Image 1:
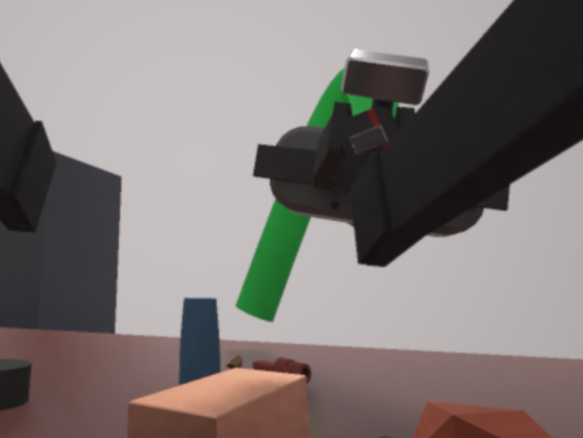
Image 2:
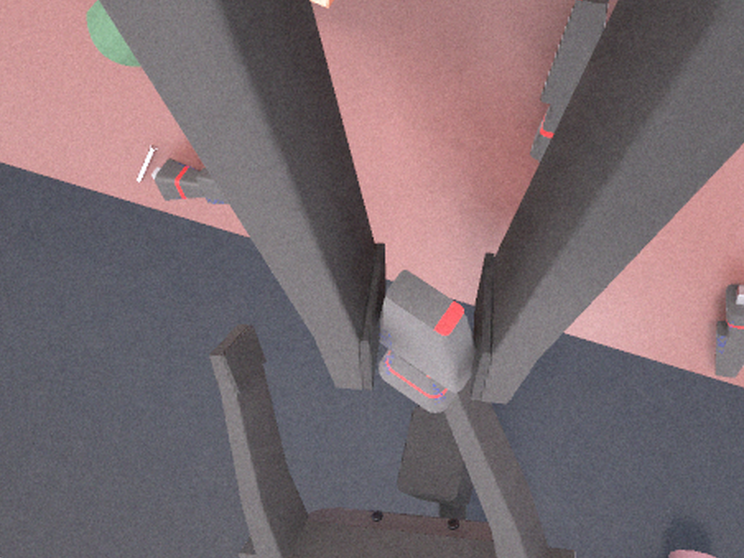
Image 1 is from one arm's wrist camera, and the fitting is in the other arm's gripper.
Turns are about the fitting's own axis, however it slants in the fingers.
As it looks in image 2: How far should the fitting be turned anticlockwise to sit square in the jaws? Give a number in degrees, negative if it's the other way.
29.1

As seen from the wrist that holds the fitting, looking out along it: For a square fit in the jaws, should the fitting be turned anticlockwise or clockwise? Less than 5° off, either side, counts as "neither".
anticlockwise

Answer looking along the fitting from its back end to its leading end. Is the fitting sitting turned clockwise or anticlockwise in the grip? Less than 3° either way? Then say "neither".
clockwise

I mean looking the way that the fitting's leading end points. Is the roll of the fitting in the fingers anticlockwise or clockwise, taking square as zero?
clockwise
